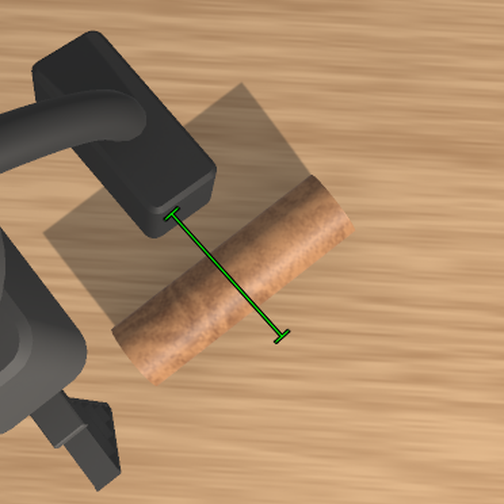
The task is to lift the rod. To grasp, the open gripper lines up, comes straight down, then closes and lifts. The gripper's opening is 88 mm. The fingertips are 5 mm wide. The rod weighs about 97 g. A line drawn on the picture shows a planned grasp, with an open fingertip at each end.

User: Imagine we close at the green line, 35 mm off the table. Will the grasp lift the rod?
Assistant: No.
